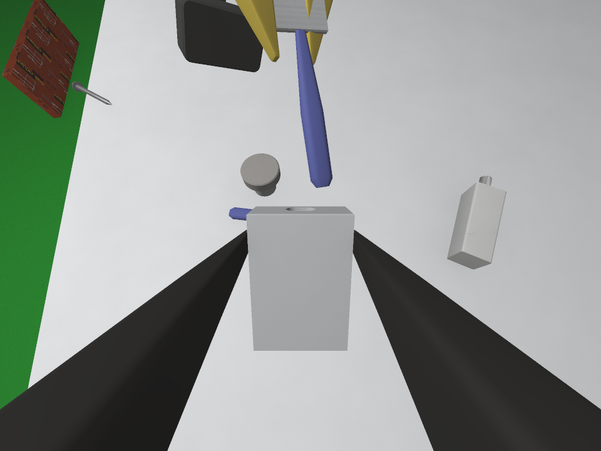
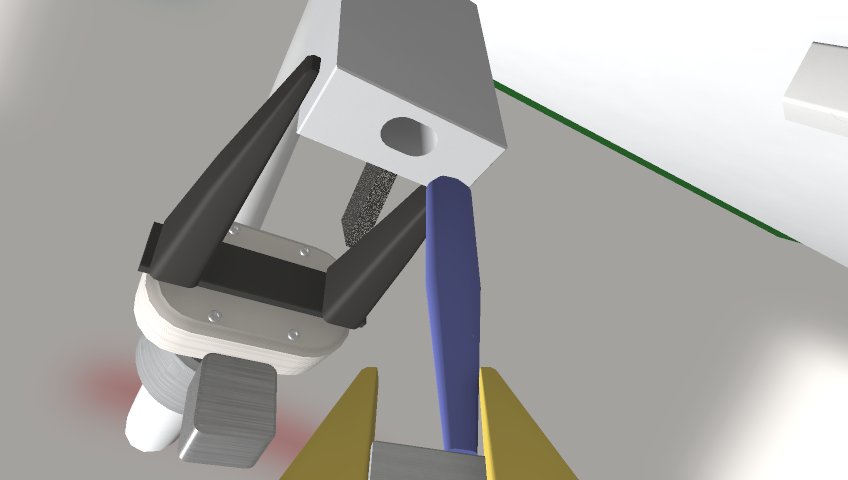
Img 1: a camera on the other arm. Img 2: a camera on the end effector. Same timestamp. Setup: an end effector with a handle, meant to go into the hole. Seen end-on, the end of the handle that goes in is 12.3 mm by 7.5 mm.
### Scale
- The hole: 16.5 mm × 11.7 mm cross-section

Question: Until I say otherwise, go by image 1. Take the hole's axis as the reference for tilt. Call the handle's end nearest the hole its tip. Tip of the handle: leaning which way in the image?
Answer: Right
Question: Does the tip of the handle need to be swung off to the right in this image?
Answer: No.
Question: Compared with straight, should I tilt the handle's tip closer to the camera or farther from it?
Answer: Farther from the camera.
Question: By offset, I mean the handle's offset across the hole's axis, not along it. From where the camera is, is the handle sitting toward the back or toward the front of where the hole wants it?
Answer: back
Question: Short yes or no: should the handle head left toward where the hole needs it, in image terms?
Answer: Yes
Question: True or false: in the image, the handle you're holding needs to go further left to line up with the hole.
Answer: True
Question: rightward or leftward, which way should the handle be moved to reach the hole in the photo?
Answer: leftward
